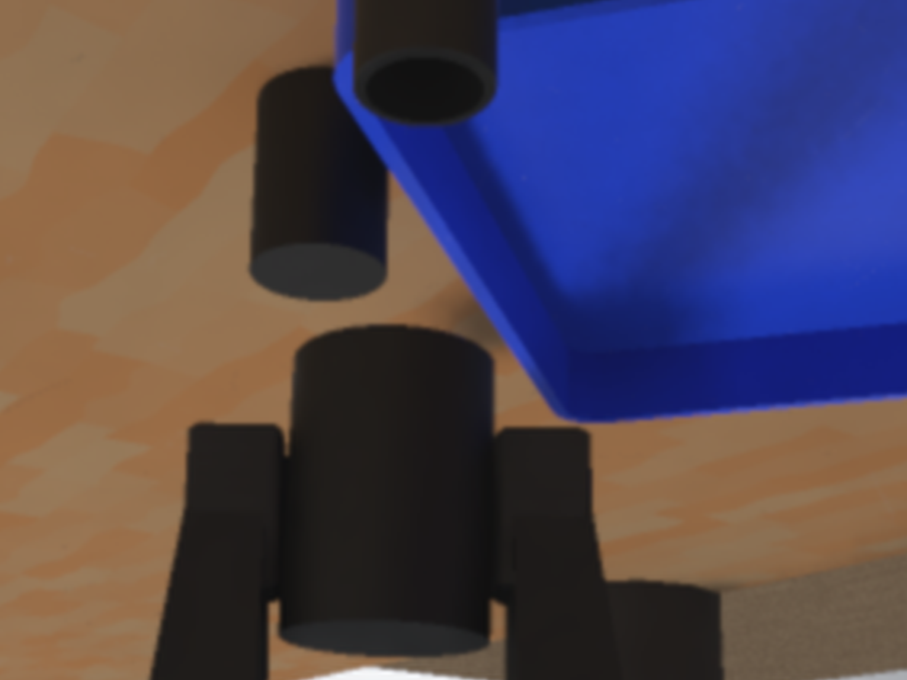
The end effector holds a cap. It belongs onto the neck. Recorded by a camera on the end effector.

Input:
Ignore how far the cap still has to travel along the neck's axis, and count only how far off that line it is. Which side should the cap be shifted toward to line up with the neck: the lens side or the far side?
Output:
the lens side

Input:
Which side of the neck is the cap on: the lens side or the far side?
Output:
the far side

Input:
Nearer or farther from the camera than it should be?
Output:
farther

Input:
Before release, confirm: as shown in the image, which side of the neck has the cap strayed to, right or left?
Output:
Left

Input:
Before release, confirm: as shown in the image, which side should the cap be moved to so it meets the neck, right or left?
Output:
Right
